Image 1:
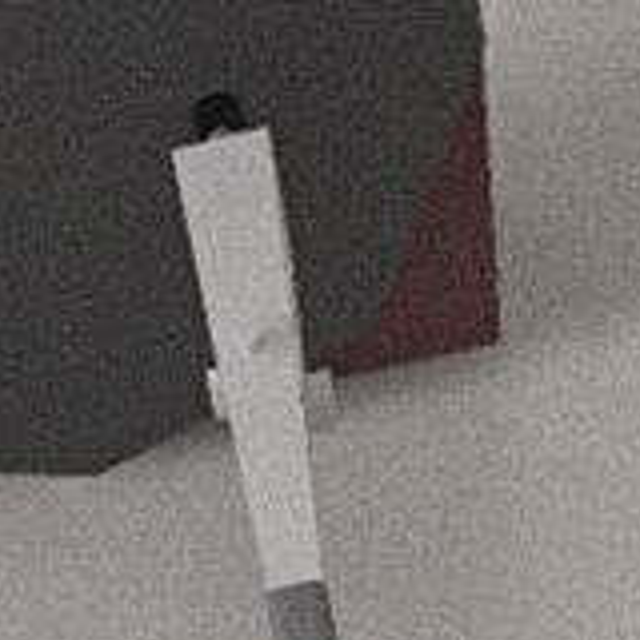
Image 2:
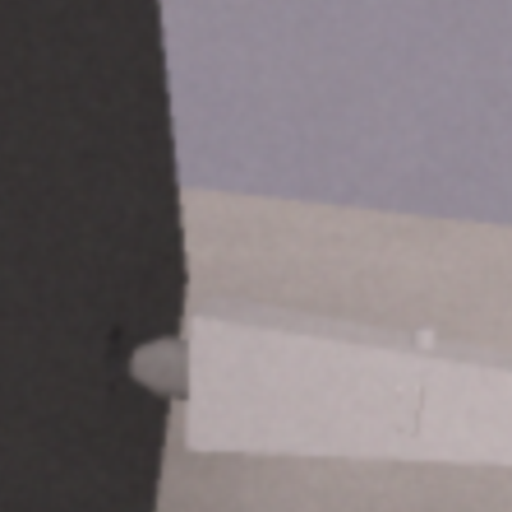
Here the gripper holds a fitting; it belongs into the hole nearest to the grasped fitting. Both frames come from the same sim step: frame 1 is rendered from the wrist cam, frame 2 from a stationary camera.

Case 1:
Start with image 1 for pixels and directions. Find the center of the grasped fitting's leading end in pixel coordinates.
(223, 142)
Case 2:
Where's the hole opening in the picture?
(219, 122)
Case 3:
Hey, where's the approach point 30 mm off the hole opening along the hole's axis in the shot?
(275, 466)
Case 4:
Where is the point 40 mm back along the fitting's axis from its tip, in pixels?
(303, 623)
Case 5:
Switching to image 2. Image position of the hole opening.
(114, 357)
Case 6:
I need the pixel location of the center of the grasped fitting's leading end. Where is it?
(135, 363)
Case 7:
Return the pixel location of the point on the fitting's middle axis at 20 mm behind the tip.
(401, 396)
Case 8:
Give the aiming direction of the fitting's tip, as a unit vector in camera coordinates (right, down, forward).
[-0.95, -0.12, 0.29]
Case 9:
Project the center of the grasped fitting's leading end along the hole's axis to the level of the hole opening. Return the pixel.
(114, 361)
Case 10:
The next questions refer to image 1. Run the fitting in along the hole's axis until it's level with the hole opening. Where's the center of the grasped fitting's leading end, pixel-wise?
(220, 125)
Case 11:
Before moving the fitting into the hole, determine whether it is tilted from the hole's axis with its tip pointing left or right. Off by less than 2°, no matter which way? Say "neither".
neither
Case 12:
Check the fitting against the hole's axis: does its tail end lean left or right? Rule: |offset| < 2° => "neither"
neither
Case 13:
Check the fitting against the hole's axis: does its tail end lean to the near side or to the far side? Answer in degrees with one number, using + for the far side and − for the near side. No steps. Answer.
0
